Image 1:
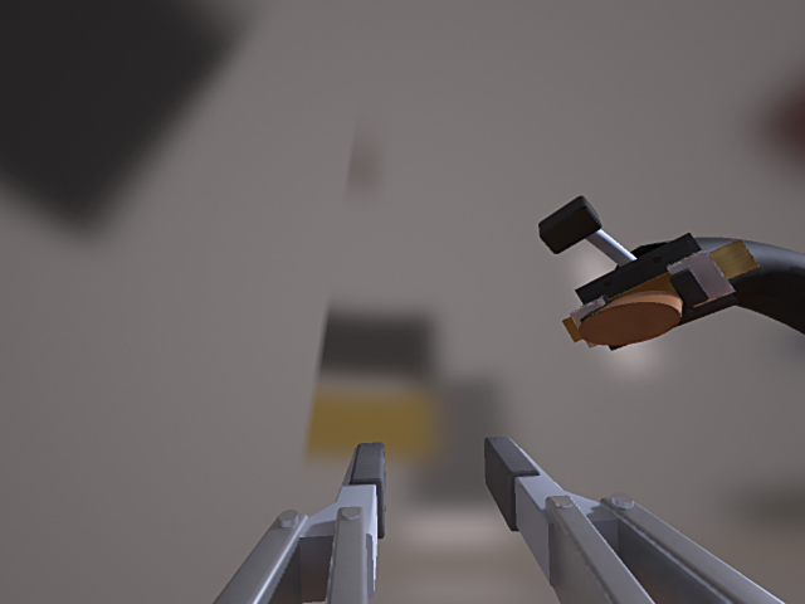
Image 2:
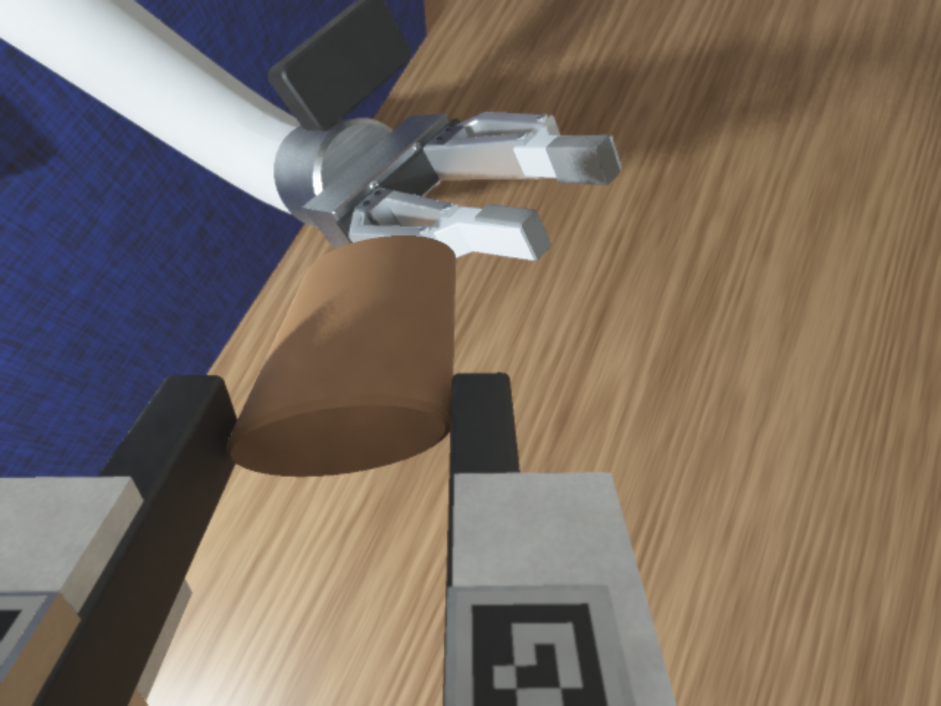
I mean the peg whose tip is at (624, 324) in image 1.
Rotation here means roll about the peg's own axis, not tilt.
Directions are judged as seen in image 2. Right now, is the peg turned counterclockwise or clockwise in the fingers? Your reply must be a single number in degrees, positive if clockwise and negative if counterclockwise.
-12

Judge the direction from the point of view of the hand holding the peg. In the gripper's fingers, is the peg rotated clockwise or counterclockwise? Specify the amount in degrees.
12° counterclockwise

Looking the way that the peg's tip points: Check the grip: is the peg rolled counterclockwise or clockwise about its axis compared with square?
counterclockwise
